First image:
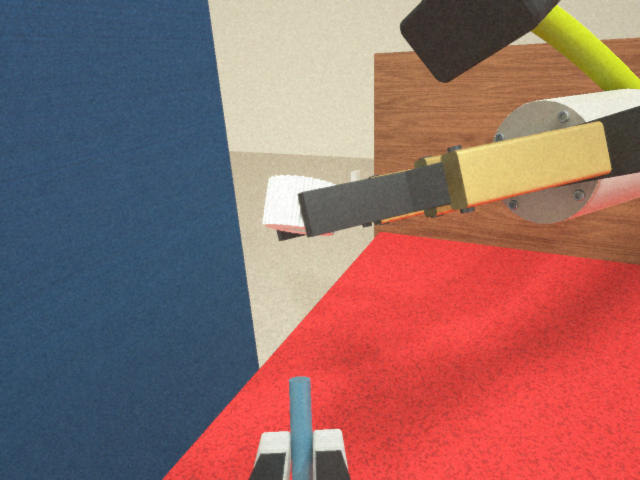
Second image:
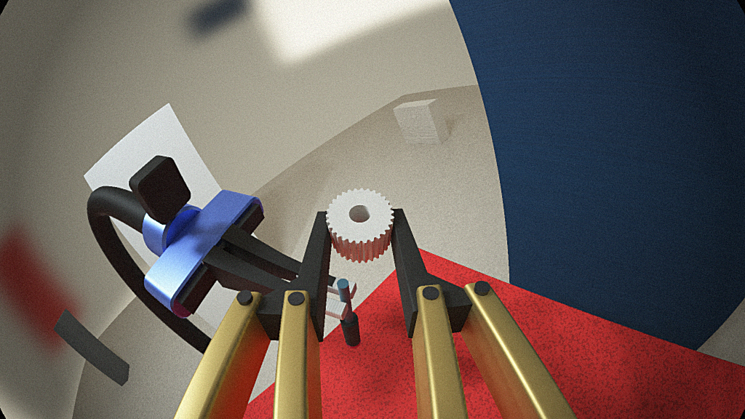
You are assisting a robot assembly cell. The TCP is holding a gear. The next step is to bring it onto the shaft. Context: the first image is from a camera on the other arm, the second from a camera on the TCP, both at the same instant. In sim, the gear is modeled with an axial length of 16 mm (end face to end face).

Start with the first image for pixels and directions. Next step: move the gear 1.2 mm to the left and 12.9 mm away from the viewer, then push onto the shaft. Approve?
No. That move goes the wrong way. Swing the gear's back end 10° to the left and 3° toward the viewer, pivoting on its leading end. Shift the gear 1.2 mm to the left and 12.9 mm toward the viewer. Then push it straight on.
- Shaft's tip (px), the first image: (299, 379)
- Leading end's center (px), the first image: (298, 230)
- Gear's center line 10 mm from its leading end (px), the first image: (302, 202)
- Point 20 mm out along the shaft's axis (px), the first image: (297, 315)
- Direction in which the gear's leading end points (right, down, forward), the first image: [-0.13, 0.99, -0.09]
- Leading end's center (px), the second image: (361, 236)
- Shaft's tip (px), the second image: (342, 283)
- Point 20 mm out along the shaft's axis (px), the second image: (339, 263)
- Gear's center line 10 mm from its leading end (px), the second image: (360, 222)
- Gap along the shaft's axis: 47.8 mm
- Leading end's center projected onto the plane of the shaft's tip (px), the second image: (363, 291)
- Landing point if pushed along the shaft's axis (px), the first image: (303, 368)
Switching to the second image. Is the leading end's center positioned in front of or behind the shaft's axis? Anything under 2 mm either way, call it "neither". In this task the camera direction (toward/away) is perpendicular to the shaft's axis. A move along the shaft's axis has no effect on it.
In front
